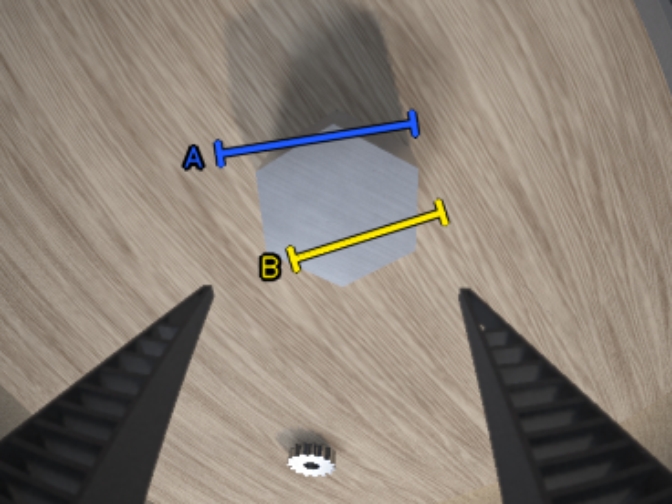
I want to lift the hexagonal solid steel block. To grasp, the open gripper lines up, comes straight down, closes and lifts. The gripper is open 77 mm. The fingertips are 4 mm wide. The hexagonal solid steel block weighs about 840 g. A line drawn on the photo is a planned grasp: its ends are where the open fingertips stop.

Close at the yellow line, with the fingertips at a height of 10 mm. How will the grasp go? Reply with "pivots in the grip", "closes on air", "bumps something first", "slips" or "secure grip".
slips
